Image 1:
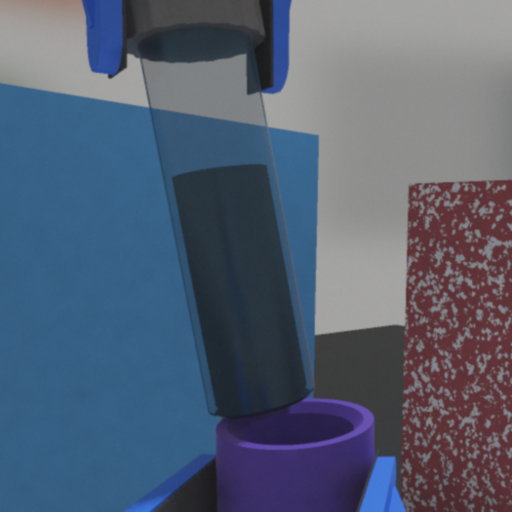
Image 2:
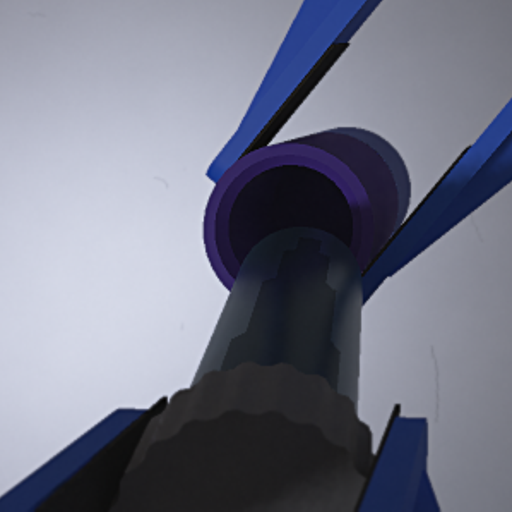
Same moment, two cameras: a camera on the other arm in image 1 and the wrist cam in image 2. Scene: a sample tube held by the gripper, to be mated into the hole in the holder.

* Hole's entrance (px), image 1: [297, 421]
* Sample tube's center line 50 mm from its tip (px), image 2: [276, 391]
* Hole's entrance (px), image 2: [288, 228]

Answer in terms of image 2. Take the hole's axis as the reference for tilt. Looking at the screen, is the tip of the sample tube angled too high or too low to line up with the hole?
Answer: Too high

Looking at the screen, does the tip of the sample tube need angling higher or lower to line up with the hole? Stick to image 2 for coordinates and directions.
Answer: Lower
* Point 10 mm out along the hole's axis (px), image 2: [276, 236]
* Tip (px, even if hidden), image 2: [300, 285]
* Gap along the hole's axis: 2 mm

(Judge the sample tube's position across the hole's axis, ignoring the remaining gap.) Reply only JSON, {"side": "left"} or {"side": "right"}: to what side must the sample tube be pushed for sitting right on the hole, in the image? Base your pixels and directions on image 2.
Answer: {"side": "left"}

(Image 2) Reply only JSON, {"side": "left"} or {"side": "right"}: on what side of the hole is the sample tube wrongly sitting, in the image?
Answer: {"side": "right"}

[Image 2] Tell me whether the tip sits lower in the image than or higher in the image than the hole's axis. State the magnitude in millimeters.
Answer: Lower, 10 mm

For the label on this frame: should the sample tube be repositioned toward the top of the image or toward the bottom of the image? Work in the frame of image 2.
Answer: Top
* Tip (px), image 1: [263, 402]

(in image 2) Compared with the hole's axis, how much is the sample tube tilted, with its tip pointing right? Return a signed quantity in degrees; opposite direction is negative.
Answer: -7

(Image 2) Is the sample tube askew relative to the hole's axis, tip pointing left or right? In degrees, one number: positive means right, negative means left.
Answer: -7
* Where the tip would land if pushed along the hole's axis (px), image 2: [302, 283]
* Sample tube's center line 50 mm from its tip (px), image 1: [220, 171]
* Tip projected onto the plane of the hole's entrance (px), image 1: [263, 412]
